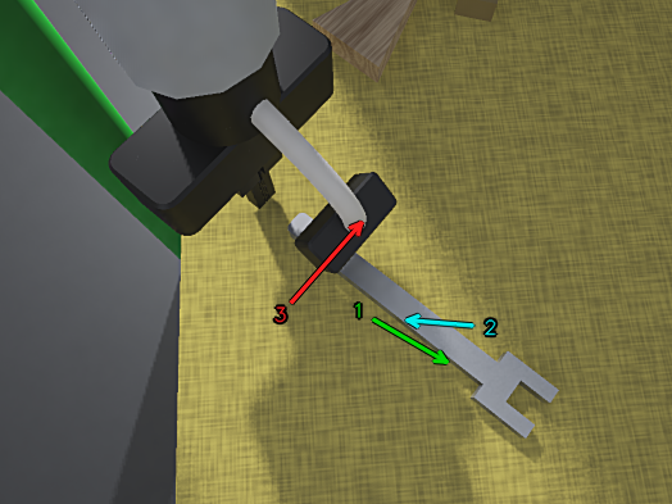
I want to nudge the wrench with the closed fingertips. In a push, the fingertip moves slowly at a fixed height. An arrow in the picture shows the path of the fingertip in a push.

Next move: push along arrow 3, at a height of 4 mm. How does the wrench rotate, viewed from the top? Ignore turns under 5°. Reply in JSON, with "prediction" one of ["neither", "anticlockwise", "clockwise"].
{"prediction": "clockwise"}
